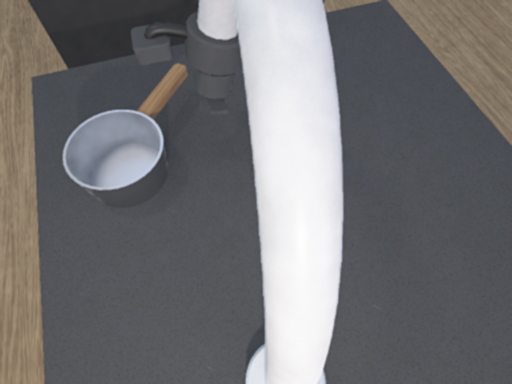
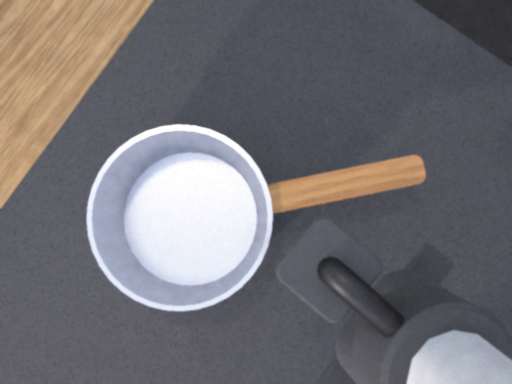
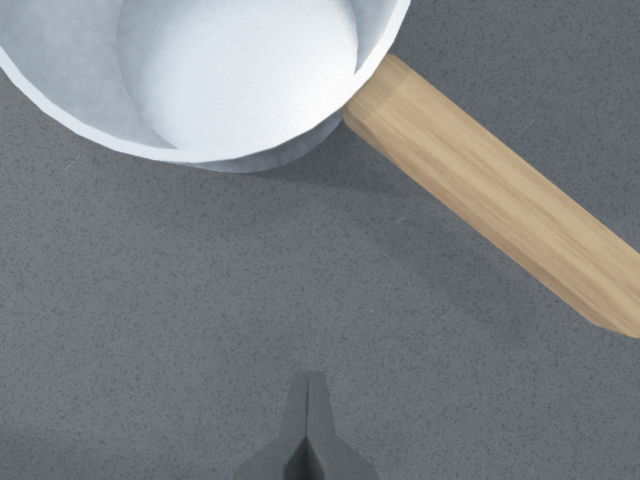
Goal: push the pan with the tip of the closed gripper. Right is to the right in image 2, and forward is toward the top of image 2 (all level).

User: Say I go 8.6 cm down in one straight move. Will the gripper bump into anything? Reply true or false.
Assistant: true
